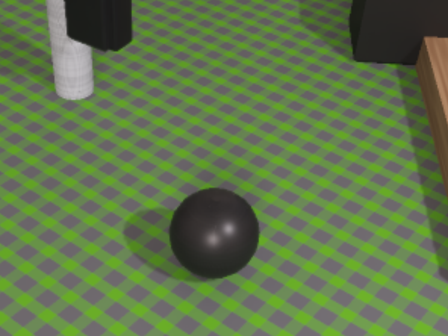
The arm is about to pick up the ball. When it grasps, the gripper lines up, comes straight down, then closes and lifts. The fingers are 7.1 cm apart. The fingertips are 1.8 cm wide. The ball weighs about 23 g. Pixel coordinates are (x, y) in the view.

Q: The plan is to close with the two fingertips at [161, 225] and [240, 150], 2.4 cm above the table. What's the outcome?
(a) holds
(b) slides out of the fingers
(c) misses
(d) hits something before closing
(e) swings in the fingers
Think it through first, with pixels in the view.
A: Way in: a finger hits the ball at [179, 219].
Answer: d
